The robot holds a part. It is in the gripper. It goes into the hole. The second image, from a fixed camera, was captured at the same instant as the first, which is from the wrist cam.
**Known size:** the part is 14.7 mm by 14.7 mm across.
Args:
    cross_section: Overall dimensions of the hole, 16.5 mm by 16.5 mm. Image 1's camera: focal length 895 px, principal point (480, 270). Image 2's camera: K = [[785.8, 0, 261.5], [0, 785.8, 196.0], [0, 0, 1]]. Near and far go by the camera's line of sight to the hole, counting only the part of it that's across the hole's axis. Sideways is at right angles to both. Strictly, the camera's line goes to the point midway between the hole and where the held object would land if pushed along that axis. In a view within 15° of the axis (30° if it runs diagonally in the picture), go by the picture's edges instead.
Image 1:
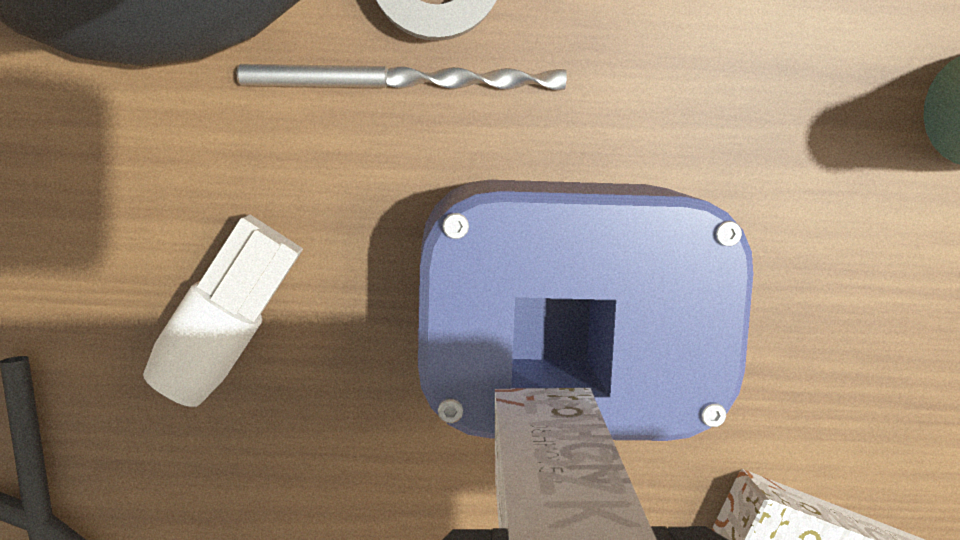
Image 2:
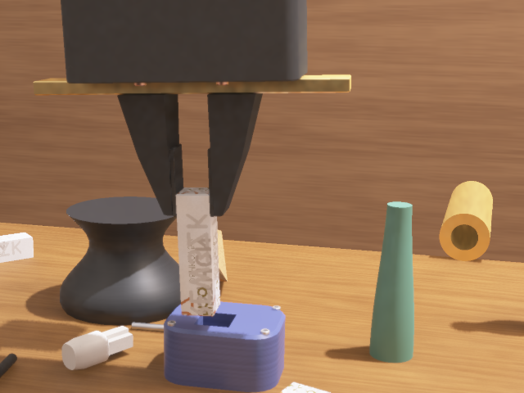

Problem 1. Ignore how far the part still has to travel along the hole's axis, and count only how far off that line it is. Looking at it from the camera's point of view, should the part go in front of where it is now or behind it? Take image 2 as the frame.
behind
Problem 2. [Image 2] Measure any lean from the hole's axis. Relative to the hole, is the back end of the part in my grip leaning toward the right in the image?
No
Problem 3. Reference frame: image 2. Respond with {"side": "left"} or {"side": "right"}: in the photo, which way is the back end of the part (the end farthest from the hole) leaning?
{"side": "left"}
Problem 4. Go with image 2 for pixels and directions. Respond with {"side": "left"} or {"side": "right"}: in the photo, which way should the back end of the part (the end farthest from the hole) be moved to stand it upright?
{"side": "right"}
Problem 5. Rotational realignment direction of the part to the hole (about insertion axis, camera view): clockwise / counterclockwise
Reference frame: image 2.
clockwise
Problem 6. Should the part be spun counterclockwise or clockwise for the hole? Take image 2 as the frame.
Clockwise
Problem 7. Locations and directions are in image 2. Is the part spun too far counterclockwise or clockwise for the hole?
Counterclockwise
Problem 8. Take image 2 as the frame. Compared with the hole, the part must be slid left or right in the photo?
Right
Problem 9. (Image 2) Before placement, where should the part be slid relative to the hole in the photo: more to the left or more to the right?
It should be slid more to the right.
